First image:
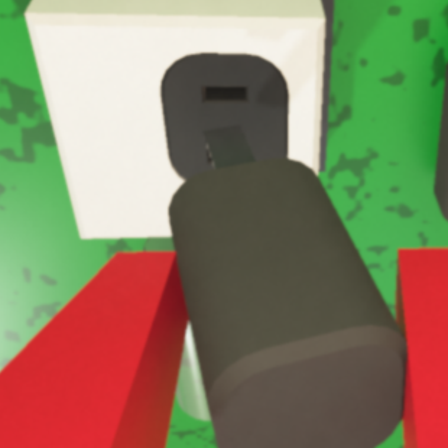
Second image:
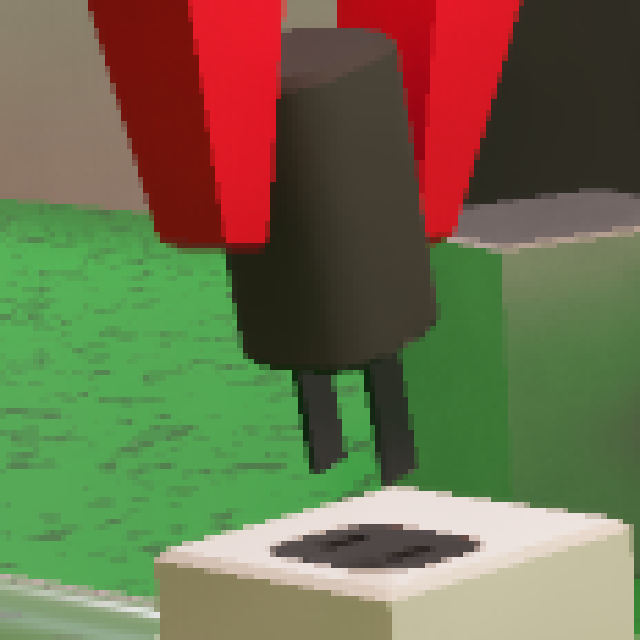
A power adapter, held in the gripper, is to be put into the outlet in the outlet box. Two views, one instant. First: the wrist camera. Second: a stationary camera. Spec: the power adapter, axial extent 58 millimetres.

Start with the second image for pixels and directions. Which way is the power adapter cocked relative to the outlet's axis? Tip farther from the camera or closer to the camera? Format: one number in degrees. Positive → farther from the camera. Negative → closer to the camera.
9
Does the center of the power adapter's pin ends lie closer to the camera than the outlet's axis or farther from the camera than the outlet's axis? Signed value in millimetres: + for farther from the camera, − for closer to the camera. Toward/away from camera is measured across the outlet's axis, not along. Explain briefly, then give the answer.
The second image: tip at (364, 472), outlet at (375, 547)
The first image: tip at (227, 163), outlet at (227, 126)
Let g be the gap along the axis, d the offset away from the second image's camera, and s the offset to the right in the second image
s ≈ -0.9 mm
In the second image it looks 10.2 mm out along the axis: 0.97 g + 0.22 d = 10.2
In the first image it looks 0.0 mm across the axis (right is positive): -0.66 d - 0.75 s = 0.0
Solving: g = 10.3 mm, d = 1.0 mm
So: 1.0
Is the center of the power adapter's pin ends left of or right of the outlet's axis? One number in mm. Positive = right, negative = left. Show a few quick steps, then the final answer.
Tip at (364, 472), outlet at (375, 547)
Gap along the axis ≈ 10.2 mm
Pushed straight in, it lands at (368, 545)
Its miss has a component of 6.7 px left
Scale that way ≈ 7.27 px/mm
Offset = 6.7 / 7.27 = 0.9 mm
So: -0.9
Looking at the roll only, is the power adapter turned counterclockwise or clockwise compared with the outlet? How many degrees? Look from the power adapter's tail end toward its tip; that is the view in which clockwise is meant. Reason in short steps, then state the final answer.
Across its tip, its midline runs from (324, 466) to (404, 478)
Matched to the outlet, that would run from (327, 465) to (401, 480)
So it's rolled about 5° counterclockwise
So: counterclockwise, 5°
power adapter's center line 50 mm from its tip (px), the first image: (300, 367)
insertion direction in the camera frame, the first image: [-0.13, -0.67, 0.73]
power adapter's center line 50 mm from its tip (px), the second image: (302, 110)
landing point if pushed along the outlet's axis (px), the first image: (227, 132)
